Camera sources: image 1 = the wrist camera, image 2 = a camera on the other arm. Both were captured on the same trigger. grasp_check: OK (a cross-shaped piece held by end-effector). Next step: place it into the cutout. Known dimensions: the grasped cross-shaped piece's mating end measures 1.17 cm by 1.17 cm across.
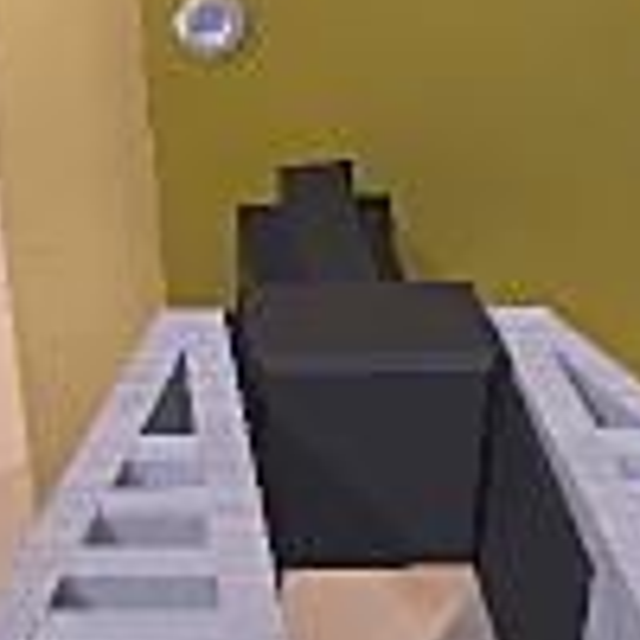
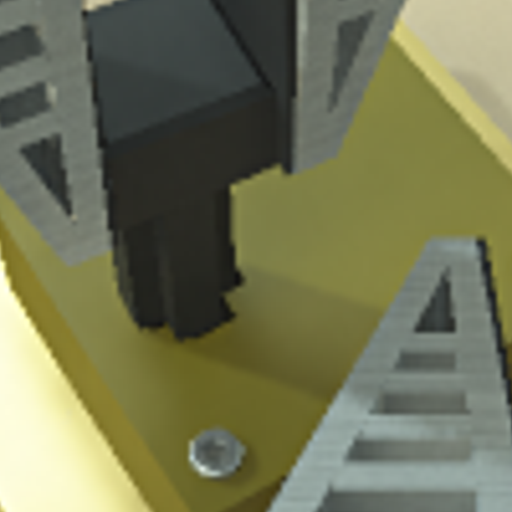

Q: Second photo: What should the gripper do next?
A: Turn the cross-shaped piece 6 degrees counterclockwise, as seen from its back end. Shift the cross-shaped piece 1.1 mm right and 0.5 mm away from the camera. Then slide it straight in.
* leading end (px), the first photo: (306, 232)
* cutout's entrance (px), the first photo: (321, 230)
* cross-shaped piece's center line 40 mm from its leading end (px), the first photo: (370, 465)
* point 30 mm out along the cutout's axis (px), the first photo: (368, 394)
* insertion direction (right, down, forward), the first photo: [0.00, -0.34, 0.94]
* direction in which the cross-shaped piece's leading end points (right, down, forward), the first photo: [0.00, -0.34, 0.94]
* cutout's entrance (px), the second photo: (187, 288)
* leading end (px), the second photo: (177, 293)
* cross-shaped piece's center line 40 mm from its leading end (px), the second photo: (152, 58)
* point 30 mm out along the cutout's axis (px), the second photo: (171, 122)
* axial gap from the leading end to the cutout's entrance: 0.2 mm
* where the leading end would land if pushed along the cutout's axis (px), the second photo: (177, 293)
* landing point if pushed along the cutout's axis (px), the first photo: (306, 231)
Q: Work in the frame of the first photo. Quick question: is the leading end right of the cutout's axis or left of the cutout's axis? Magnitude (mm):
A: left, 1.2 mm
